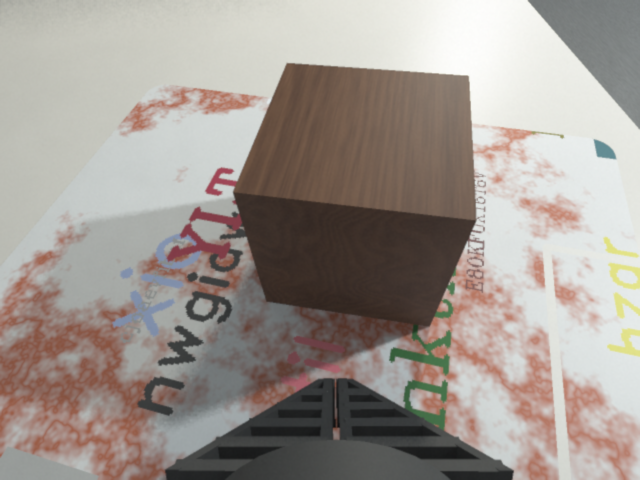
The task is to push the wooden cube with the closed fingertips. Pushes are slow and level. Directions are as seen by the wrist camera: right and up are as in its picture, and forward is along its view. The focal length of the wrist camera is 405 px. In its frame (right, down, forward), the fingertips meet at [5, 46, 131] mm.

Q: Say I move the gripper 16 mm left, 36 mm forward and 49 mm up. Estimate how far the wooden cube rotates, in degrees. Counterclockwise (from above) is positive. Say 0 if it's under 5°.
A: -29
